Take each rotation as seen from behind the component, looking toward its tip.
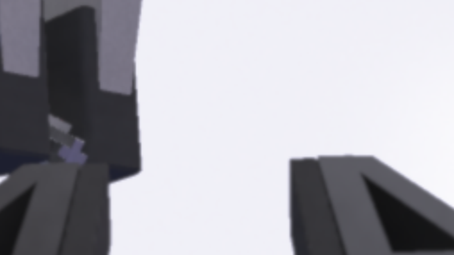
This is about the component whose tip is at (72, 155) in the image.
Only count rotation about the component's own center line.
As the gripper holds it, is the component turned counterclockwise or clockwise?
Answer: Counterclockwise

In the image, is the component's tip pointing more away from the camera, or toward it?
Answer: Toward
